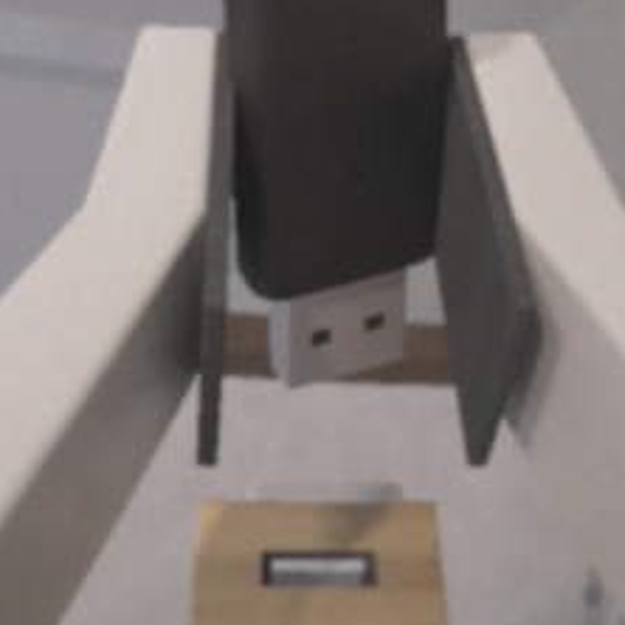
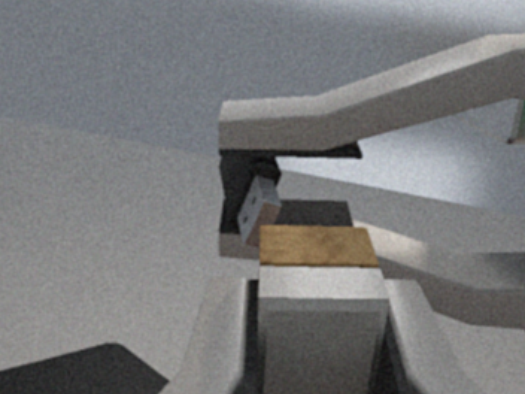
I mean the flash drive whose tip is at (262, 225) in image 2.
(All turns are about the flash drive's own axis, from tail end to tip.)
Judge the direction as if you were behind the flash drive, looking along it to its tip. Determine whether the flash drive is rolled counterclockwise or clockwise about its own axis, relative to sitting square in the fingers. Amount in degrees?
Counterclockwise, 20 degrees
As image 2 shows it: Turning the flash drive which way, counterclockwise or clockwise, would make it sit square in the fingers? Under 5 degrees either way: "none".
Counterclockwise
